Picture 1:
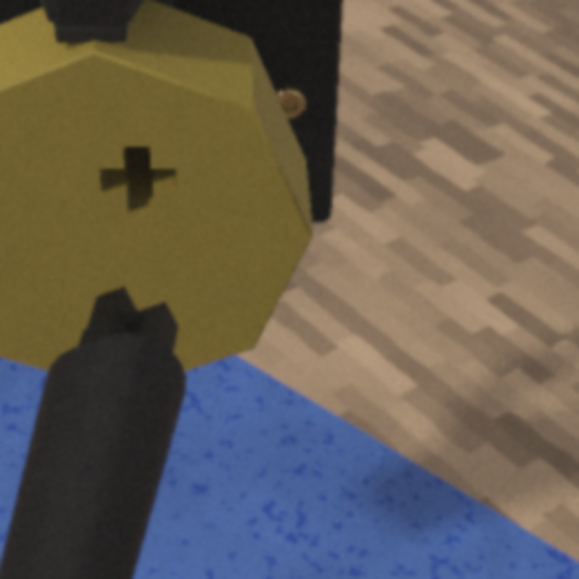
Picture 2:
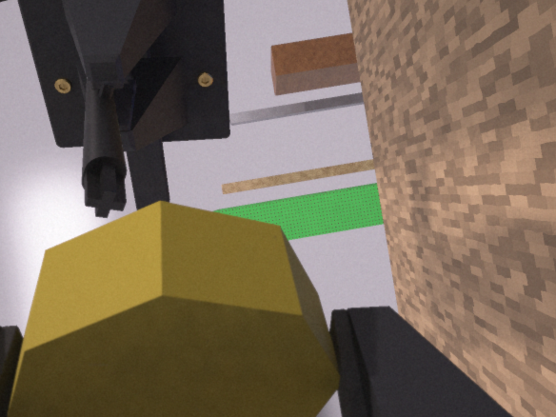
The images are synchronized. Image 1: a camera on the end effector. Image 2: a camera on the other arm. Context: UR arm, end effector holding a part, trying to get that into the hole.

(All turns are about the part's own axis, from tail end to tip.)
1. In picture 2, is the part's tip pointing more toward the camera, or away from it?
toward

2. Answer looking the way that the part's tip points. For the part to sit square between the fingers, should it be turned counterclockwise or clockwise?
clockwise
